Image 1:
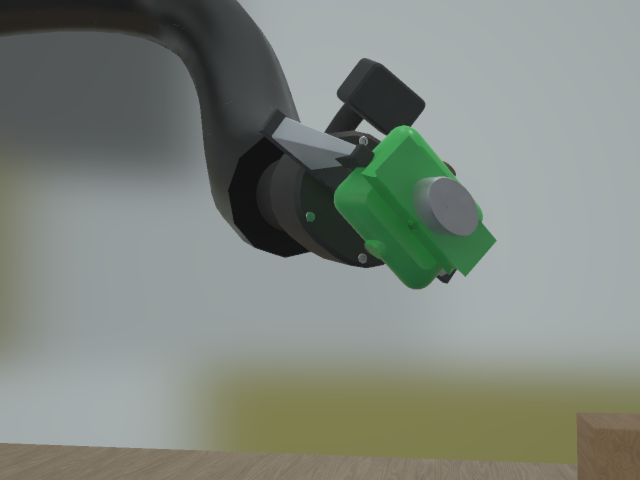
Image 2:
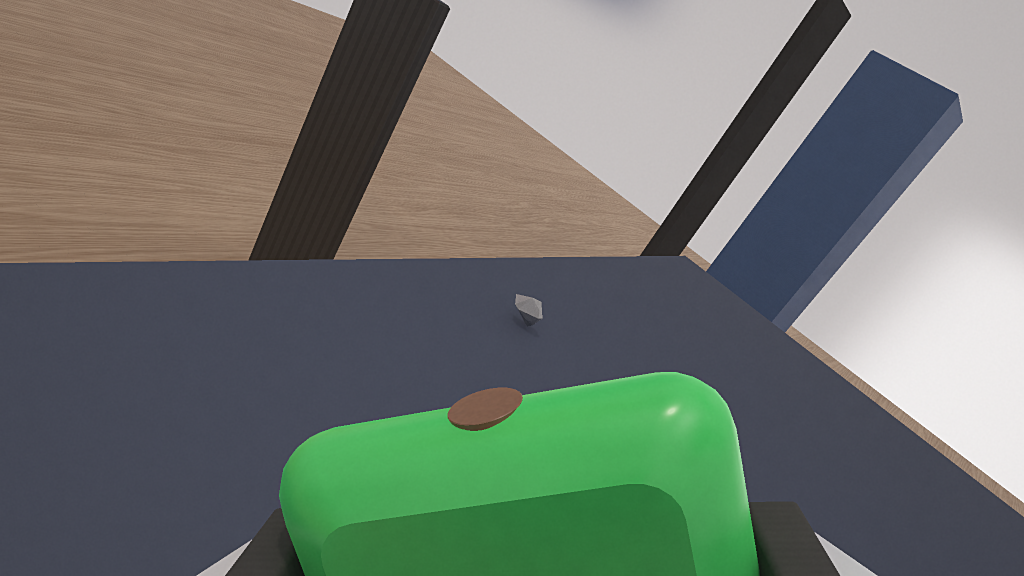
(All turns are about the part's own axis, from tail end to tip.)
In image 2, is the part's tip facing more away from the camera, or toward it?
Away
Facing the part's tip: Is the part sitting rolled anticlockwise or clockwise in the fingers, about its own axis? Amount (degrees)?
Clockwise, 9.5°
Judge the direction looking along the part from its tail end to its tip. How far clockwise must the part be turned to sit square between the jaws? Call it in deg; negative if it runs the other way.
9.5
